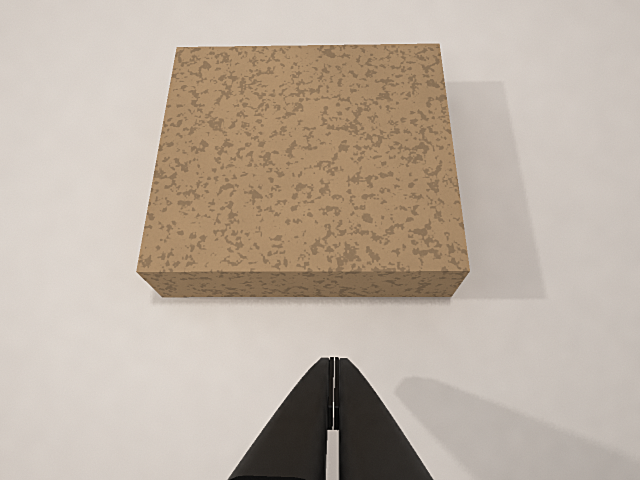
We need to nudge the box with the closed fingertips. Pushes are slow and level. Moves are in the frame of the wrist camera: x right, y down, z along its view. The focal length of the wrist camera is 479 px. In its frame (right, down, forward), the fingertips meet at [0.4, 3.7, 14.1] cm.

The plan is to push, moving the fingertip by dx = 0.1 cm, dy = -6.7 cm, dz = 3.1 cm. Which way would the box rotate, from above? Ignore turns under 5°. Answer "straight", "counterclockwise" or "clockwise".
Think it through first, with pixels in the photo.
The push goes from [334, 366] to [333, 157].
In the photo, it goes mostly up.
The center of mass is at [306, 165]. Projected to the push's height, it's at [305, 153].
The push's line passes right of the center of mass.
Pushing up, right of the center of mass, turns it counterclockwise.
Answer: counterclockwise
